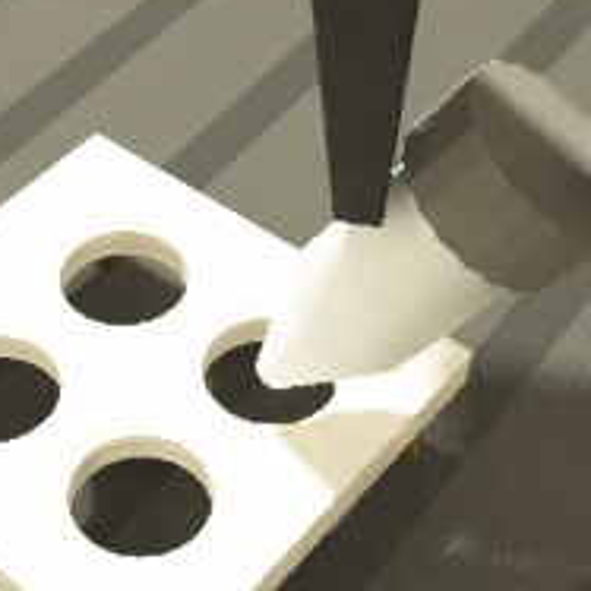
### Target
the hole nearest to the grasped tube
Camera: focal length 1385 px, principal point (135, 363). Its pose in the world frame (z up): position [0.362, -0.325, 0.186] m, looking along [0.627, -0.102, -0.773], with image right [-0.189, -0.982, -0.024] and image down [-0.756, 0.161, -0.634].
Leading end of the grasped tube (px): (271, 372)
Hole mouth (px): (271, 361)
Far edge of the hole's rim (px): (275, 309)
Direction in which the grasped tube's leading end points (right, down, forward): [-0.53, 0.48, 0.70]
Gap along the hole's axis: 9 mm
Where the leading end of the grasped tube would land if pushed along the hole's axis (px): (268, 409)

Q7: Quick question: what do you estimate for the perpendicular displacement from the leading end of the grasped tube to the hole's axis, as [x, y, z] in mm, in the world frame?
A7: [8.6, -2.6, 0.0]

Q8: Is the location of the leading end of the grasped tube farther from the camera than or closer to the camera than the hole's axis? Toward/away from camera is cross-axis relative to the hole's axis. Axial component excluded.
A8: Closer

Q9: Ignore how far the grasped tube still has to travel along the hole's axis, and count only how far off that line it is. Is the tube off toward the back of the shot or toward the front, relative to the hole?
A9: Toward the front

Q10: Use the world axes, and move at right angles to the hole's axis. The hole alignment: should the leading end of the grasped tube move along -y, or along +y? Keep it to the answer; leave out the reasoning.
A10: -y

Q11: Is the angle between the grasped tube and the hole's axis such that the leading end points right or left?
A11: Left

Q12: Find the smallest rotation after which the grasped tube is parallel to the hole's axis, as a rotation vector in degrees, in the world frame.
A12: [-32, 11, 0]

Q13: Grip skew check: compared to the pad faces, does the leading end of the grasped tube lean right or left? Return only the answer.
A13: Left
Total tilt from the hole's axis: 34°
